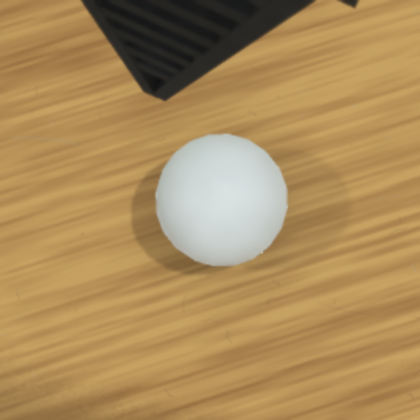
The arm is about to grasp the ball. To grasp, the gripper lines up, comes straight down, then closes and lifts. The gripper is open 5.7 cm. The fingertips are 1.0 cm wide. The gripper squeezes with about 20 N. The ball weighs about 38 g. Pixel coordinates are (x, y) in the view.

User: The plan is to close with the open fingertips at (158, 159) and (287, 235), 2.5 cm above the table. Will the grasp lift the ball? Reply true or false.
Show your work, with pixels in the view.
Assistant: Way in: clear.
The fingers overlap it by 2.4 cm from their tips.
Width at the pads: 4.9 cm
Once gripped, the pads press on it head-on.
Weight: about 38 g
Center of mass: (221, 200), 0.1 cm horizontally from the middle of where it's gripped
The pads can hold that.
Answer: true
